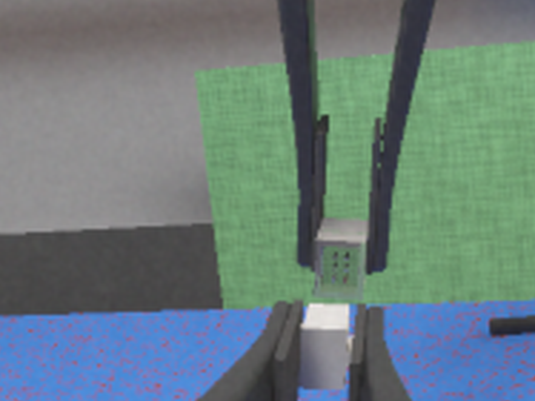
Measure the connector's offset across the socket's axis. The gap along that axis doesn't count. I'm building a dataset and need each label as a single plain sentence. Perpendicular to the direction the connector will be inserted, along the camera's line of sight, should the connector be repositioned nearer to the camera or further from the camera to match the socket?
It should be repositioned nearer to the camera.

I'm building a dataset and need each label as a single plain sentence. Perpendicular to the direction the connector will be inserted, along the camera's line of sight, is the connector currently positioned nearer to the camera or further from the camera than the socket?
It is positioned further from the camera.

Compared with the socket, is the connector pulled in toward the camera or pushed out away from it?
Pushed out
